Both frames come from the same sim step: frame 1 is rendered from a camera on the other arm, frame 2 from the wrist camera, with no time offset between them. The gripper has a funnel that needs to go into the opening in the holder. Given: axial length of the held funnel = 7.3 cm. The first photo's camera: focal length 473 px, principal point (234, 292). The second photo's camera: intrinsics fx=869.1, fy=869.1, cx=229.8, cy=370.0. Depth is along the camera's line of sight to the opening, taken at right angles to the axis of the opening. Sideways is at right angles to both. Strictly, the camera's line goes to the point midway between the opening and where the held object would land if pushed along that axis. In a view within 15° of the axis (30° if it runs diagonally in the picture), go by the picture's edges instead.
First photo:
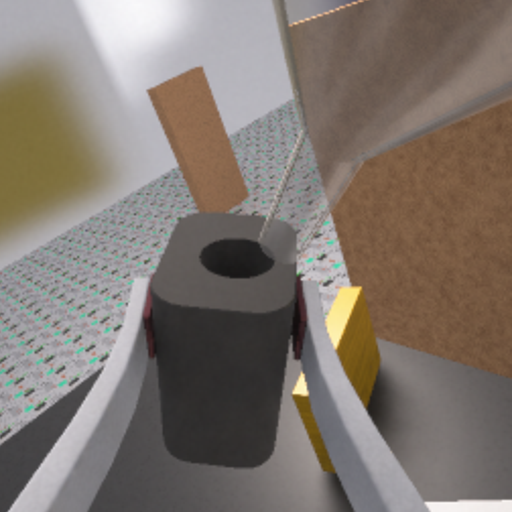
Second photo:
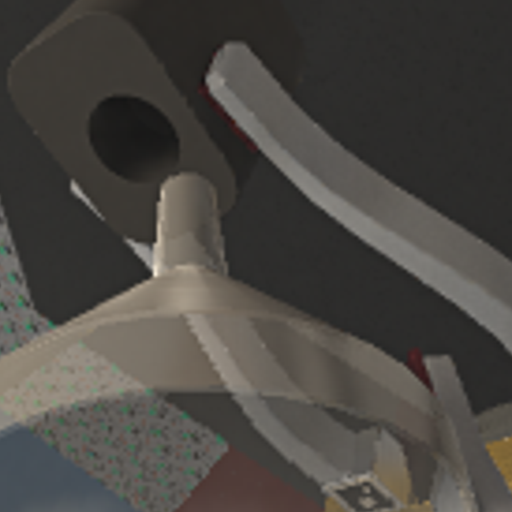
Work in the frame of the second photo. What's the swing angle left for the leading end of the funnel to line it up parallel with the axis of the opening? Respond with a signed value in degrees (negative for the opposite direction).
-17.2
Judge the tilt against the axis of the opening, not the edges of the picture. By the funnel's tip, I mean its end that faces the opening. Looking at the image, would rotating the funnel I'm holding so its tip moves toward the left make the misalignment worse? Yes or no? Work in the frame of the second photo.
Yes
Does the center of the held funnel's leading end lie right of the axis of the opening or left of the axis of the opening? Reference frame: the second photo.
right
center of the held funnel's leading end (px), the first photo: (280, 246)
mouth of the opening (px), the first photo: (237, 257)
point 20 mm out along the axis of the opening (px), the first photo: (241, 175)
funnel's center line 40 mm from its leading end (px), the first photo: (381, 51)
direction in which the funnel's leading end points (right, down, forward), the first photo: [-0.28, 0.61, 0.74]
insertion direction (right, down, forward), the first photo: [-0.04, 0.81, 0.59]
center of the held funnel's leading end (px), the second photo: (188, 196)
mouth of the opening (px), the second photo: (133, 141)
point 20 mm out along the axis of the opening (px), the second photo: (88, 203)
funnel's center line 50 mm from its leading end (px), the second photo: (193, 420)
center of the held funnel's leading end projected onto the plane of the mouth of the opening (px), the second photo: (205, 166)
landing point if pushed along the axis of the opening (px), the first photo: (276, 285)
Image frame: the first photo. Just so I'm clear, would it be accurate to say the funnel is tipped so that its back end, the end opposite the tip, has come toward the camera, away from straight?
Yes
